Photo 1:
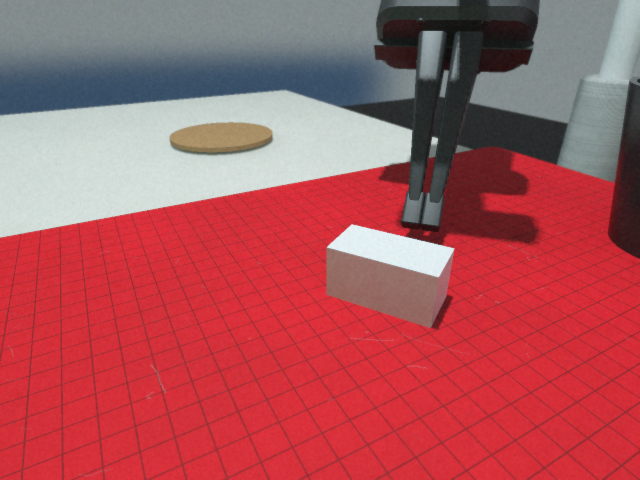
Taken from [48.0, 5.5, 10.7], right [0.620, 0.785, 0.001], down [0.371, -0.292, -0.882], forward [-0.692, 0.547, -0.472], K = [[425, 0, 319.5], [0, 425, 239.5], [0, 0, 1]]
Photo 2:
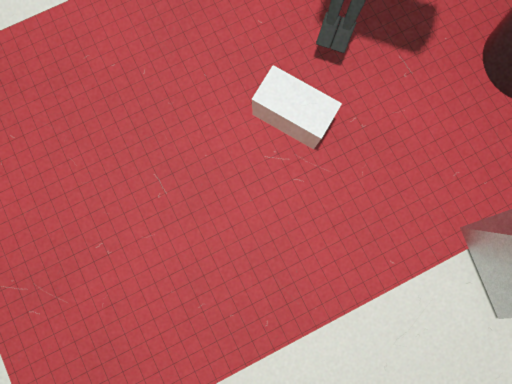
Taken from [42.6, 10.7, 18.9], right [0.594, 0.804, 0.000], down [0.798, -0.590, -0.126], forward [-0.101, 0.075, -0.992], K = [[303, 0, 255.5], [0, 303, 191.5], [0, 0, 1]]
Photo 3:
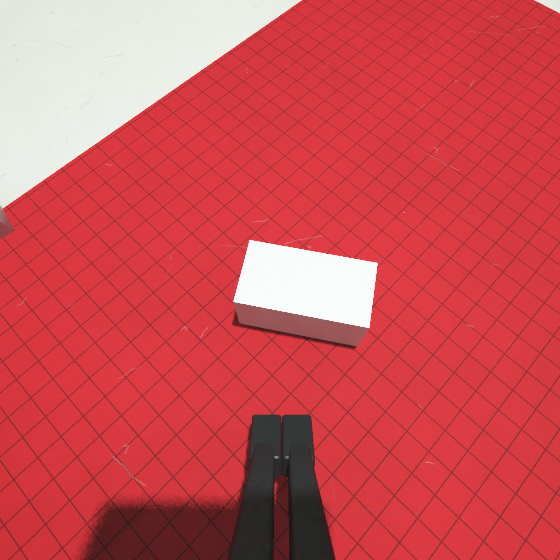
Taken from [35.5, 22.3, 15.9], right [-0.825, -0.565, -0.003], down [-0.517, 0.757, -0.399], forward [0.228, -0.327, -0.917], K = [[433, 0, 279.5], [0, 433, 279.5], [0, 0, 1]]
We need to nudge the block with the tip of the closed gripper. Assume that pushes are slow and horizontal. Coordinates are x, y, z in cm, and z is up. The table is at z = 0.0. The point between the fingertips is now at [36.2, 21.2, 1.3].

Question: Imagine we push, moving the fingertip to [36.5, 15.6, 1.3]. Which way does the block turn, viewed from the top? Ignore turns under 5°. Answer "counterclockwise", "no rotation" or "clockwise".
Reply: counterclockwise

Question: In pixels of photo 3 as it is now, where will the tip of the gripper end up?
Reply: [360, 286]

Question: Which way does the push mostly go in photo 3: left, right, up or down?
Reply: up

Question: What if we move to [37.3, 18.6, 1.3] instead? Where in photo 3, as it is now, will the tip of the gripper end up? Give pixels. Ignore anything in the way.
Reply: [299, 340]

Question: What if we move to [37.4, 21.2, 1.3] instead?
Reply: [251, 402]
